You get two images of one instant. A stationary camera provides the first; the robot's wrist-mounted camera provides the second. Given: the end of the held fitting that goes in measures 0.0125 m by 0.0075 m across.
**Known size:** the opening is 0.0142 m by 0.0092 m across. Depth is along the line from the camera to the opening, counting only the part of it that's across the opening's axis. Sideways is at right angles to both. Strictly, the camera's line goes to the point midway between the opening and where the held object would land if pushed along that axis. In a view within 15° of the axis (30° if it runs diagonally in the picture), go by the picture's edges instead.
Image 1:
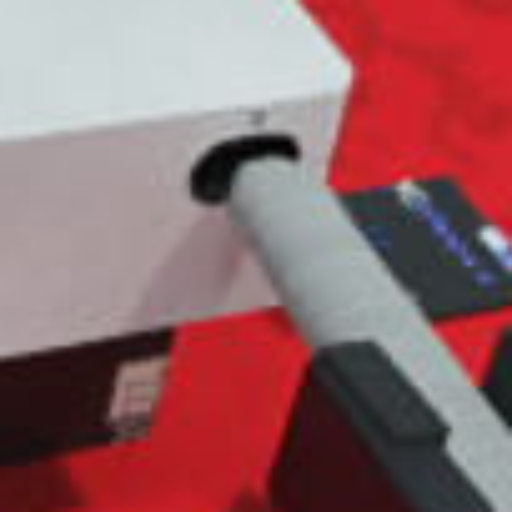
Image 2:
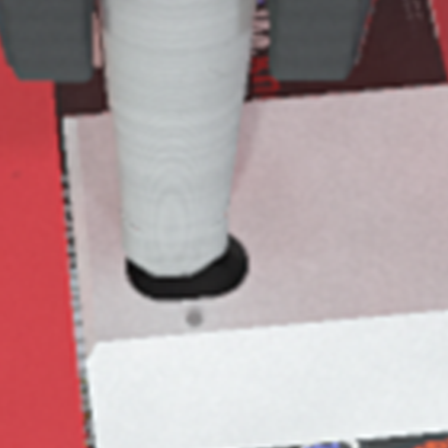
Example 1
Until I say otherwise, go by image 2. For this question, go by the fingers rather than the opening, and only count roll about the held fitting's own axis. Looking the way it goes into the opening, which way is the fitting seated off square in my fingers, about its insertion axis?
Counterclockwise

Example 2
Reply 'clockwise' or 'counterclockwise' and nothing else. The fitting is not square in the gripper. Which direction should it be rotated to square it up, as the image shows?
clockwise

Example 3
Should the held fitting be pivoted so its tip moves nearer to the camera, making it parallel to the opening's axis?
No

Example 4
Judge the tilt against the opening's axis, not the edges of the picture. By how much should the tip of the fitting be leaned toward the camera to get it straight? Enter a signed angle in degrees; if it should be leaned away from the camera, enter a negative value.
-3.5°

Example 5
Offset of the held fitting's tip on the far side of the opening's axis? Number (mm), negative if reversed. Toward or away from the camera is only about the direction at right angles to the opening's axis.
0

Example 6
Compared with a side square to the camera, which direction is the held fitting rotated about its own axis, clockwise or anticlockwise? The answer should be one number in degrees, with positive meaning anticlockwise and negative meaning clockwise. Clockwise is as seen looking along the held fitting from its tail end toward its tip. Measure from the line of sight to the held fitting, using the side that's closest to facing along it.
7.5

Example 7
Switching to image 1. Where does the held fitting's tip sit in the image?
(259, 172)

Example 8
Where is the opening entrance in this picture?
(244, 168)

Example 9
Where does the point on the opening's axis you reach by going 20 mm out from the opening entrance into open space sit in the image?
(324, 275)

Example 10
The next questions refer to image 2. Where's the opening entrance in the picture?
(187, 265)

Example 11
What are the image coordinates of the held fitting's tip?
(174, 260)

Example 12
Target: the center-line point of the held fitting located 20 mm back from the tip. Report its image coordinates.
(175, 137)

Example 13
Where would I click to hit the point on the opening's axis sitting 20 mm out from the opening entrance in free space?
(187, 152)

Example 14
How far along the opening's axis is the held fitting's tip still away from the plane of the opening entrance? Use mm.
1 mm

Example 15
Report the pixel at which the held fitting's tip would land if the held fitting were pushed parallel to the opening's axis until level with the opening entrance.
(174, 266)

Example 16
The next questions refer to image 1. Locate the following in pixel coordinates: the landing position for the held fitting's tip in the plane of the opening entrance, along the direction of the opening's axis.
(255, 167)

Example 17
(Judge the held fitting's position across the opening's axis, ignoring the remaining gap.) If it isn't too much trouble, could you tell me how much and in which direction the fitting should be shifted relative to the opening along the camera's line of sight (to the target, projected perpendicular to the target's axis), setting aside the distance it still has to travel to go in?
1 mm toward the camera

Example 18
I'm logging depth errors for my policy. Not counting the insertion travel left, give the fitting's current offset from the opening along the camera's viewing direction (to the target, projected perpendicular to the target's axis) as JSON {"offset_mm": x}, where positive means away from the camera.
{"offset_mm": 1}
